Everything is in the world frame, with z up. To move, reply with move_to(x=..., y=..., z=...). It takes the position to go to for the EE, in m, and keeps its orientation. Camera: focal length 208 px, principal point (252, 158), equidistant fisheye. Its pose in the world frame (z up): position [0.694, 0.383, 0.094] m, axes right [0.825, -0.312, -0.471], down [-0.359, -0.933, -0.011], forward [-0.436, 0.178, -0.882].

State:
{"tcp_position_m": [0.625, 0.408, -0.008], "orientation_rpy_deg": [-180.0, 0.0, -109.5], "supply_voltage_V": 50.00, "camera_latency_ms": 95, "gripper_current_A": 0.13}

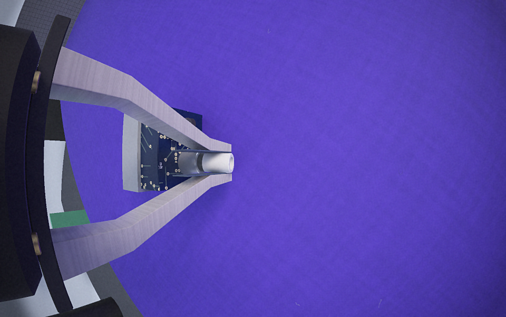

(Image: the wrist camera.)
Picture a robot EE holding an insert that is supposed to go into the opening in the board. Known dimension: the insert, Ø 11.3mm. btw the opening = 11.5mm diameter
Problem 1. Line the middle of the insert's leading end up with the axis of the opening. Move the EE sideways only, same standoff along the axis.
move_to(x=0.625, y=0.408, z=-0.010)
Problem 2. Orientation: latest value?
[-180.0, 0.0, -109.5]
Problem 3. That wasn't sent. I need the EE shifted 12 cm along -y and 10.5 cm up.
move_to(x=0.625, y=0.288, z=0.097)
